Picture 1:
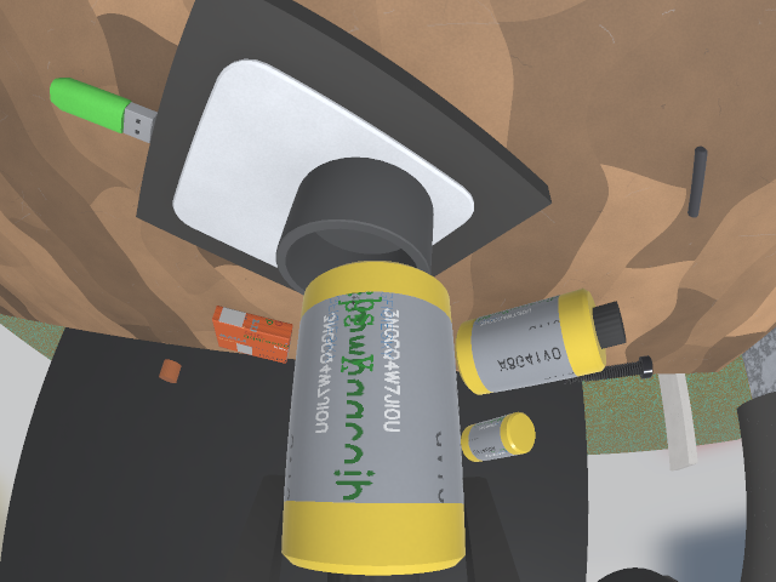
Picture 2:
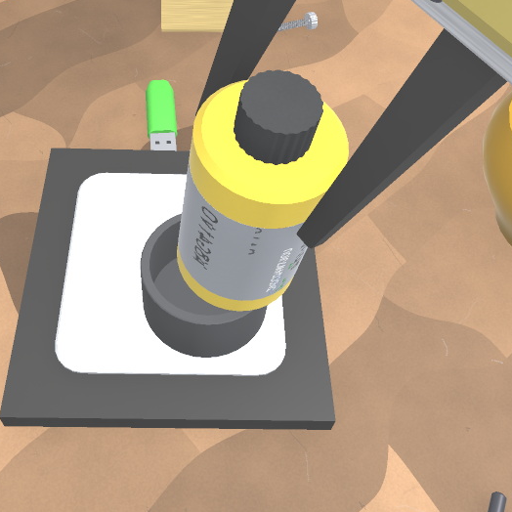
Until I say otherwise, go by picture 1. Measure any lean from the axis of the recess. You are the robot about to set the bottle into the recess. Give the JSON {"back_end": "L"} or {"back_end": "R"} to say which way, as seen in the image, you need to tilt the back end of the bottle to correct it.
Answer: {"back_end": "L"}
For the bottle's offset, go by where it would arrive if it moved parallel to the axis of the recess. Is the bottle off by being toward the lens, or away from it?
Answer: Toward the lens, 5.7 mm.
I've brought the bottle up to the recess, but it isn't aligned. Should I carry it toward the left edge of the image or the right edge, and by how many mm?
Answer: The left edge, 8.3 mm
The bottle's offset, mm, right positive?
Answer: 8.3 mm
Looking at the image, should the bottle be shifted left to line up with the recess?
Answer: Yes
